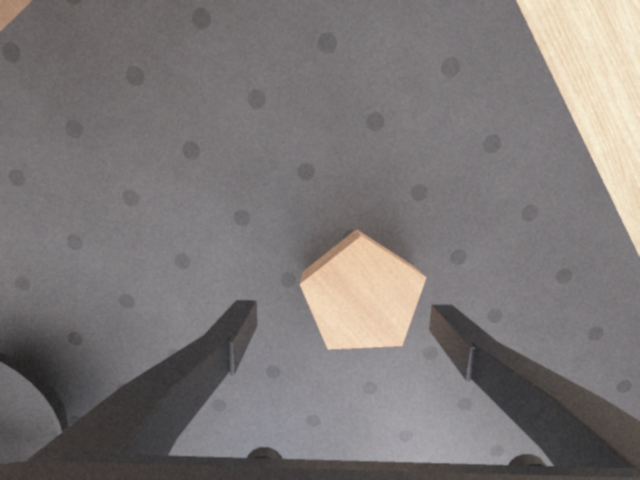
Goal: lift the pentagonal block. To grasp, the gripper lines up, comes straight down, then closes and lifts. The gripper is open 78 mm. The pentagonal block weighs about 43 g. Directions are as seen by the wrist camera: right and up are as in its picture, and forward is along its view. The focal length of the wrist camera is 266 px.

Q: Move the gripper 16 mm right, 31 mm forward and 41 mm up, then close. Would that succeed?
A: No
